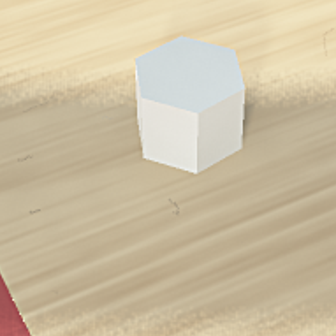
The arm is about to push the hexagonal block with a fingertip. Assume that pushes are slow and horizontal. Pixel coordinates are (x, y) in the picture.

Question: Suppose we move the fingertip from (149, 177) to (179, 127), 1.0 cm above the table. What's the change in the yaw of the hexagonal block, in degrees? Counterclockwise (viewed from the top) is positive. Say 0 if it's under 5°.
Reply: 0
